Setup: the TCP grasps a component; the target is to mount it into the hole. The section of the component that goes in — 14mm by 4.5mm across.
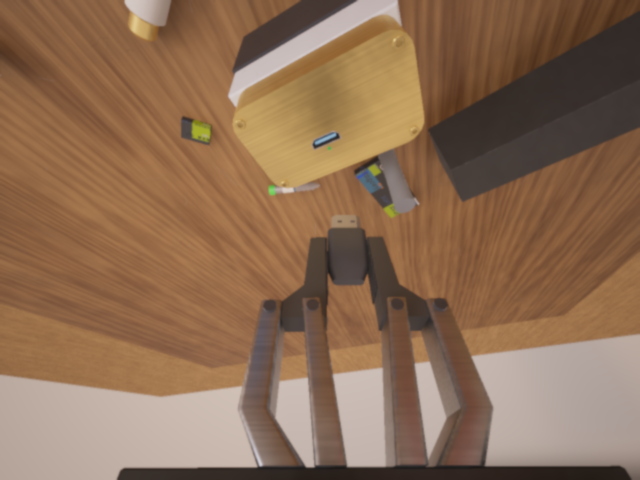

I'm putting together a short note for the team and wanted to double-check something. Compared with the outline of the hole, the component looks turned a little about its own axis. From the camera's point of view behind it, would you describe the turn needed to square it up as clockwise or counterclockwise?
Counterclockwise
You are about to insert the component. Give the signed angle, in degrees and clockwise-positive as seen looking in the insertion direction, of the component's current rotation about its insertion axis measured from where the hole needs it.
+24°
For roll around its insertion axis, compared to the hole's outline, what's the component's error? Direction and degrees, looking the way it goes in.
Clockwise 24°
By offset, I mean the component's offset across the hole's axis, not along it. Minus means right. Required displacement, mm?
4.2 mm
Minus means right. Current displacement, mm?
-4.2 mm
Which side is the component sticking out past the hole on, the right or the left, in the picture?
right
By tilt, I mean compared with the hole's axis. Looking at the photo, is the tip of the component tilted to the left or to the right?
To the right.
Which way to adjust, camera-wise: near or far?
Near.
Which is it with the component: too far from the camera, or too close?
Too far from the camera, 24.0 mm.
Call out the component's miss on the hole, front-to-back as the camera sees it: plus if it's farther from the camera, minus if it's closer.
+24.0 mm
